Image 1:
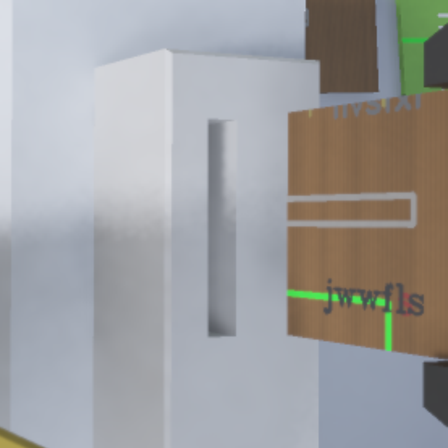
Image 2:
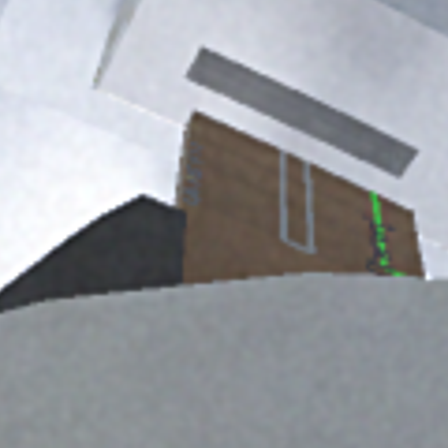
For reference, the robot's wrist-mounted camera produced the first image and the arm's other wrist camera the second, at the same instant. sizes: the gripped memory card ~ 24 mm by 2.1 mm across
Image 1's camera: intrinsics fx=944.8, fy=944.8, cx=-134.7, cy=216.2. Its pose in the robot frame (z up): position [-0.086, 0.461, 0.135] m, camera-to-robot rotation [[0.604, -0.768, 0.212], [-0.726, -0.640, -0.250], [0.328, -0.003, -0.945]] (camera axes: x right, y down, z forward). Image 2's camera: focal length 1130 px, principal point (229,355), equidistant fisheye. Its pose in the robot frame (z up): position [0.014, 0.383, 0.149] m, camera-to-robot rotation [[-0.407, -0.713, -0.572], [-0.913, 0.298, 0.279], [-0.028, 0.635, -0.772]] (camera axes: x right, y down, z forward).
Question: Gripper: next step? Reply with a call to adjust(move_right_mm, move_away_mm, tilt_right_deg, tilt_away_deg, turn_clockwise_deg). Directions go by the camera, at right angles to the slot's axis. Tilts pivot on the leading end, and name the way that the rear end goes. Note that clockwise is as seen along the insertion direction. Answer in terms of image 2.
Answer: adjust(0.6, 0.1, 0, 0, 0)
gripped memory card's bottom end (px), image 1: (293,223)
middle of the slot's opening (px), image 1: (222,228)
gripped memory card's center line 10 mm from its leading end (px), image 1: (370,224)
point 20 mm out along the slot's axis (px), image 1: (359,229)
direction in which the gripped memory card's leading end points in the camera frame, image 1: [-0.32, 0.00, 0.95]
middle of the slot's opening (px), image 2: (304,113)
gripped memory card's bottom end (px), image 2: (301,167)
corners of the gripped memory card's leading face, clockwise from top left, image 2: (194,108), (413,209), (402,225), (184,125)
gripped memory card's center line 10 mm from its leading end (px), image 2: (304,224)
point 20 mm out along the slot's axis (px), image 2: (310,215)
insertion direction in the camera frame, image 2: [0.03, -0.64, 0.77]
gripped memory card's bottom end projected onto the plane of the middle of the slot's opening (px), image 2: (298,113)
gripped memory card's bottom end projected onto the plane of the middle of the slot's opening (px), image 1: (220,223)
